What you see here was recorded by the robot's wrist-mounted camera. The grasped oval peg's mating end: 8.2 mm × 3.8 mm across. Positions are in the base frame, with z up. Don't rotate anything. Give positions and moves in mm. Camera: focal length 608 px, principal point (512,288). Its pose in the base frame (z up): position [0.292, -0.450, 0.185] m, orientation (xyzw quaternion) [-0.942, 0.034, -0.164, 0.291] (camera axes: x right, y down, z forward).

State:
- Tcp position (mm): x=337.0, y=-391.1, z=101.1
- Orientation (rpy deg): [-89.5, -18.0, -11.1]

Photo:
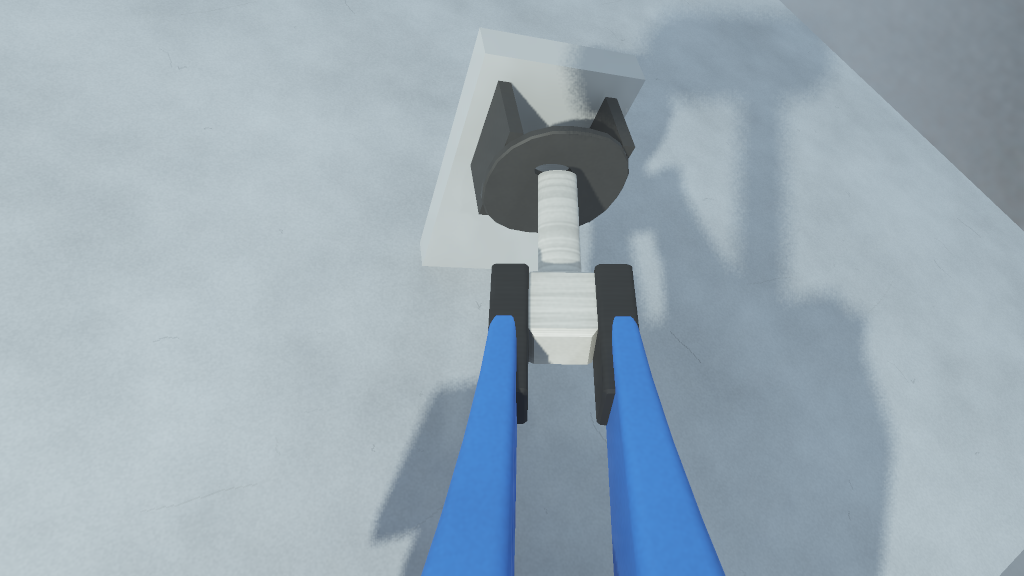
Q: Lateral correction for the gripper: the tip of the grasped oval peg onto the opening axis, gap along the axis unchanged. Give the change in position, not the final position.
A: x=1.0, y=0.0, z=-2.8
